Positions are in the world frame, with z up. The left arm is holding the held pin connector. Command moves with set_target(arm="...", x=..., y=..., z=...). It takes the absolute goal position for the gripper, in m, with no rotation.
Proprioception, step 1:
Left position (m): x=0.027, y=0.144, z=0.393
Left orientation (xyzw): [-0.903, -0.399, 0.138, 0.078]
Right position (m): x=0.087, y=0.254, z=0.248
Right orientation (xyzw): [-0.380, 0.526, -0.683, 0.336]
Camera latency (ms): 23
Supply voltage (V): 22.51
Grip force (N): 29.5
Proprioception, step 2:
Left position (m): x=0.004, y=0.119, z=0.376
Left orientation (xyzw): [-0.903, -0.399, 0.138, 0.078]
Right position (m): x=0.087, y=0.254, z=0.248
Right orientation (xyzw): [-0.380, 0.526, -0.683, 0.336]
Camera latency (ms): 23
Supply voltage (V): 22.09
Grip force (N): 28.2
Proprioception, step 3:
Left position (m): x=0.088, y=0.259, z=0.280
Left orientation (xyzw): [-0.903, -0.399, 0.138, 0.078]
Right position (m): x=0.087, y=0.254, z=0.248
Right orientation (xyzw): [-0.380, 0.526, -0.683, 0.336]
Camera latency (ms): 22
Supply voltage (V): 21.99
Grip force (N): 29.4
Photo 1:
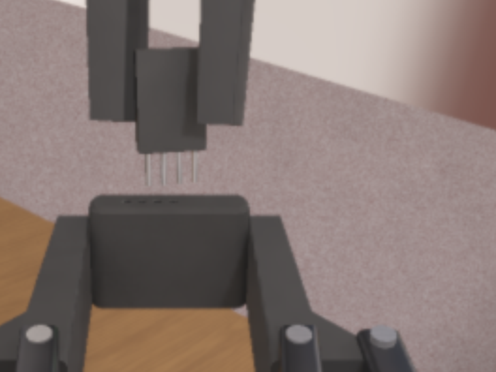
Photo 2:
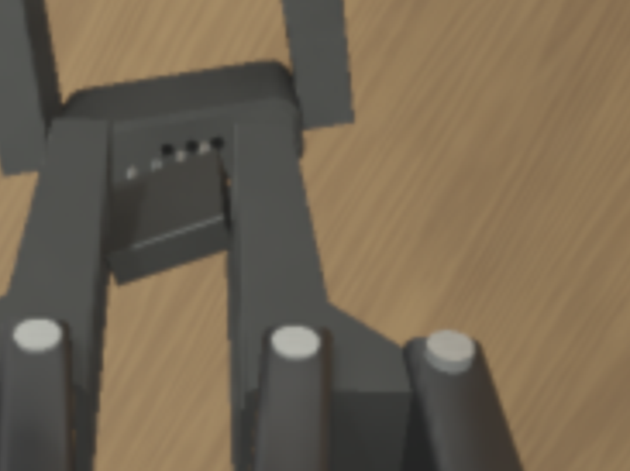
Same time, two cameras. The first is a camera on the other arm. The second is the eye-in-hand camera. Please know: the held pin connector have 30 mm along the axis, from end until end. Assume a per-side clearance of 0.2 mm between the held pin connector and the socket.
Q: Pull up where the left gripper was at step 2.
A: x=0.004, y=0.119, z=0.376
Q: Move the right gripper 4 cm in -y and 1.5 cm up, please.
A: set_target(arm="right", x=0.087, y=0.214, z=0.263)
